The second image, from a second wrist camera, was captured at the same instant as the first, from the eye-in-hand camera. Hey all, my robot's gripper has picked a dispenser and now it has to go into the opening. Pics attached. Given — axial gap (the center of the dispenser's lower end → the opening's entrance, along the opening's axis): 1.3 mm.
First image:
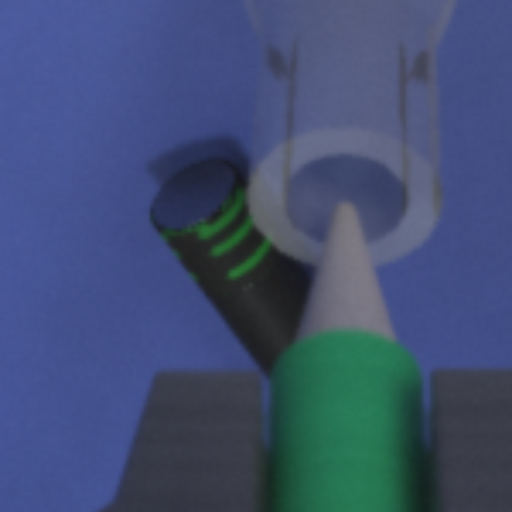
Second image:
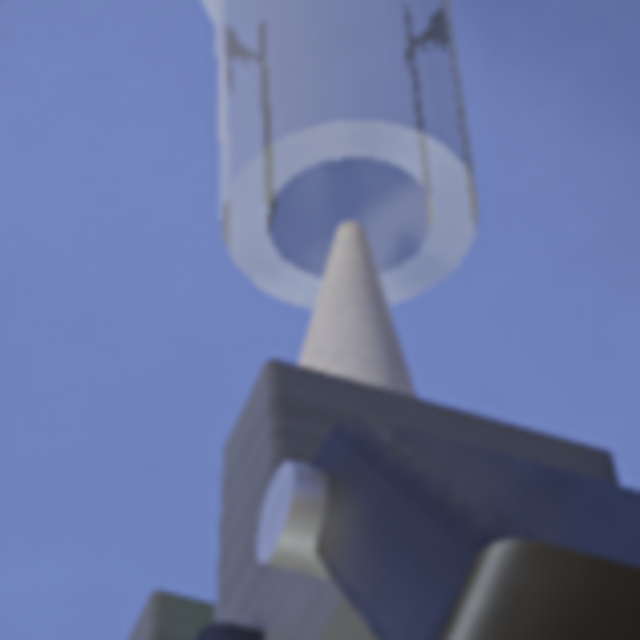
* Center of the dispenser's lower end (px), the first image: (344, 210)
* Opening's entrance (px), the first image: (344, 201)
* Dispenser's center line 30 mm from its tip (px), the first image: (346, 455)
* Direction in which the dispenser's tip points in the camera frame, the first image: [0.04, -0.73, 0.69]
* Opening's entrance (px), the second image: (350, 220)
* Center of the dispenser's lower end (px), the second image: (351, 232)
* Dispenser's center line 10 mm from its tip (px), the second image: (352, 329)
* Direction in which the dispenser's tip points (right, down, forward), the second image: [0.04, -0.73, 0.69]
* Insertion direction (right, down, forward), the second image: [-0.01, -0.76, 0.66]
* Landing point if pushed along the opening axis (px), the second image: (350, 220)
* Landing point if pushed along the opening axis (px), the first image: (344, 201)

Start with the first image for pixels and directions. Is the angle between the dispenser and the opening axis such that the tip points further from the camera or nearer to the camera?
Further

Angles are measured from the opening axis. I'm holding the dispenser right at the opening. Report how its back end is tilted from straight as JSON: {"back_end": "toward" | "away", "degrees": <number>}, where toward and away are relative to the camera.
{"back_end": "toward", "degrees": 4}
